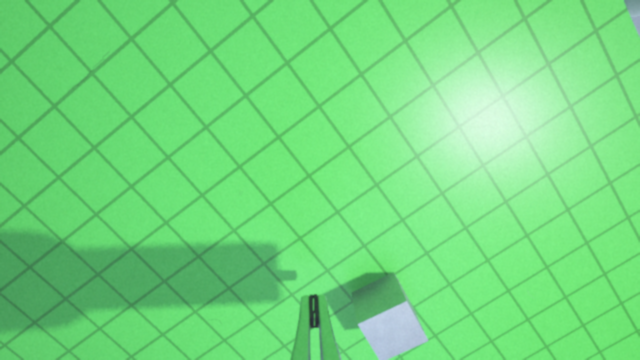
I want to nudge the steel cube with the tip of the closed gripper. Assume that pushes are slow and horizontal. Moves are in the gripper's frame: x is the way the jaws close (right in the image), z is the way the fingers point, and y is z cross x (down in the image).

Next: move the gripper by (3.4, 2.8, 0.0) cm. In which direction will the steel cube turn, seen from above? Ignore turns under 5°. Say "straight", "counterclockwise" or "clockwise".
counterclockwise

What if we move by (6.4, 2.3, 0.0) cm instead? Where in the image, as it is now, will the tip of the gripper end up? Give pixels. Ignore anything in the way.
(434, 331)

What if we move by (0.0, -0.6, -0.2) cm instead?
(313, 290)

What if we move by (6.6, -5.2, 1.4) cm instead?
(439, 190)
